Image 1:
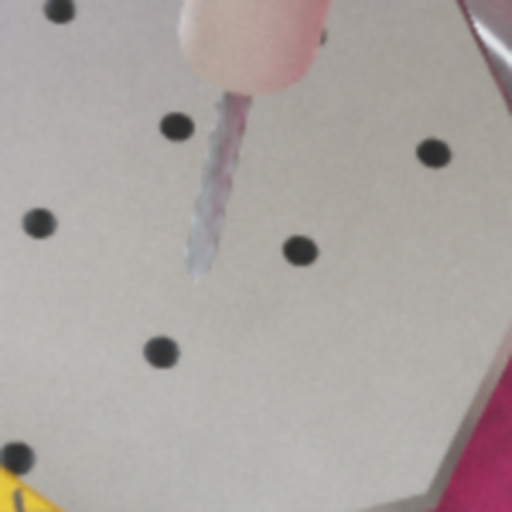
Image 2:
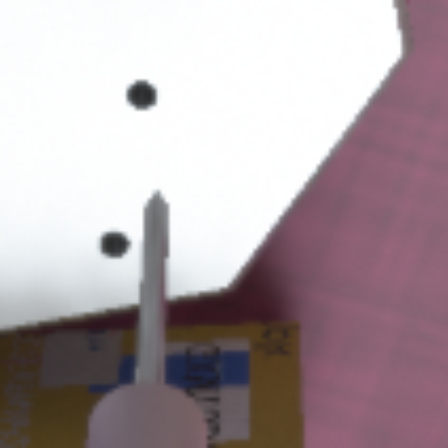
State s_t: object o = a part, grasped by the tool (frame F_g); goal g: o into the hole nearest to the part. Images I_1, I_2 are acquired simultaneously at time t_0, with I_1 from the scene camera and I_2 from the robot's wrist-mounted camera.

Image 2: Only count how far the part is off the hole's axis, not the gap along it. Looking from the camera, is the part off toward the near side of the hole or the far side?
Far side
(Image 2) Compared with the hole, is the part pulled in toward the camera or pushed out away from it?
Pushed out
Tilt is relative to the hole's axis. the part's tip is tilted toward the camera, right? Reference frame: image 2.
yes
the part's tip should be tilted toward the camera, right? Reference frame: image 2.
no
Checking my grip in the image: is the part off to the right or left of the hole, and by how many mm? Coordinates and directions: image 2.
Right, 1.9 mm
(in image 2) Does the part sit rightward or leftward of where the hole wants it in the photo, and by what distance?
Rightward, 1.9 mm
